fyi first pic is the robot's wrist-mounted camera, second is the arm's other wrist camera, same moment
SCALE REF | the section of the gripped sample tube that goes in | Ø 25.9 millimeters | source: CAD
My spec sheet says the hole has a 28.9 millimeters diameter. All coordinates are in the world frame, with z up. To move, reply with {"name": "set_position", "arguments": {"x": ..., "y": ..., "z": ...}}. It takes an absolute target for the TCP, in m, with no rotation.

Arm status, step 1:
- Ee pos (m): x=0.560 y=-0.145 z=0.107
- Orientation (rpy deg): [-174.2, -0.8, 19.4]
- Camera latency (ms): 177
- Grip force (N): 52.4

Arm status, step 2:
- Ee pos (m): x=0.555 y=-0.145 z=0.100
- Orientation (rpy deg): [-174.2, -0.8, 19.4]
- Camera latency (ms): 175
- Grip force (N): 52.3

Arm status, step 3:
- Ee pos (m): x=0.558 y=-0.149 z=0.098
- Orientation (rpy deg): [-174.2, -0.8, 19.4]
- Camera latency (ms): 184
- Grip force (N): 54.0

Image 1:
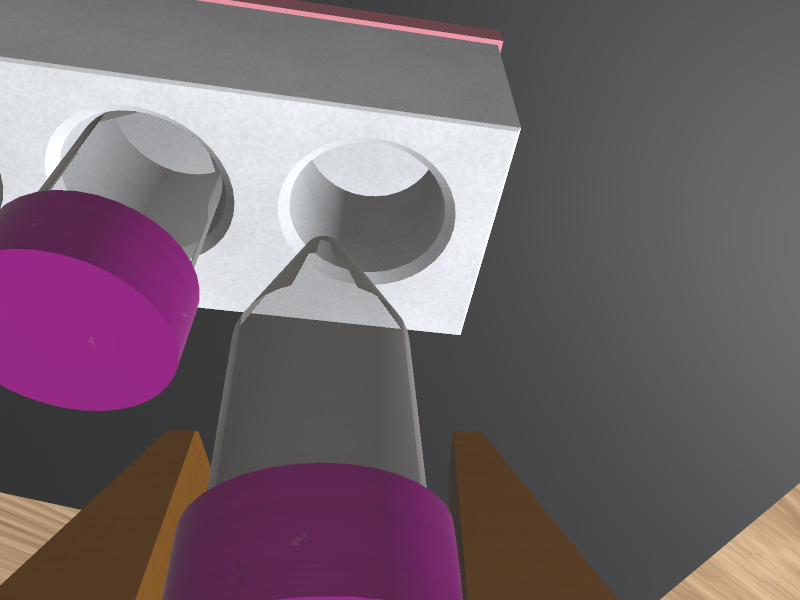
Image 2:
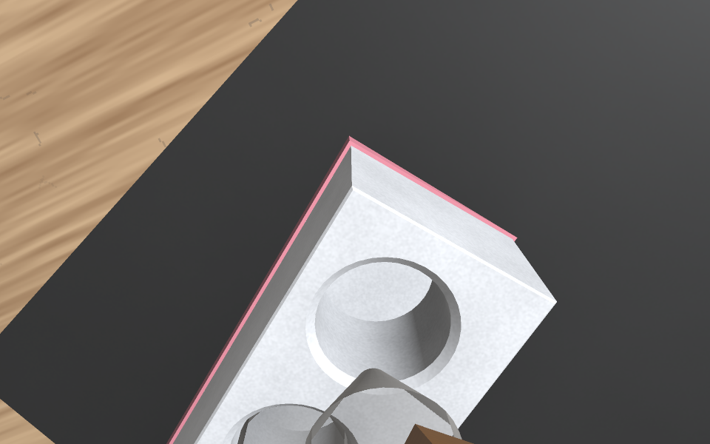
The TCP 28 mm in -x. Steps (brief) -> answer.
Now at x=0.558 y=-0.149 z=0.098
Move by x=-0.028 y=0.000 z=0.000
x: 0.558 - 0.028 = 0.530
y: -0.149 + 0.000 = -0.149
z: 0.098 + 0.000 = 0.098
Answer: {"name": "set_position", "arguments": {"x": 0.530, "y": -0.149, "z": 0.098}}
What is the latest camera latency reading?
184 ms
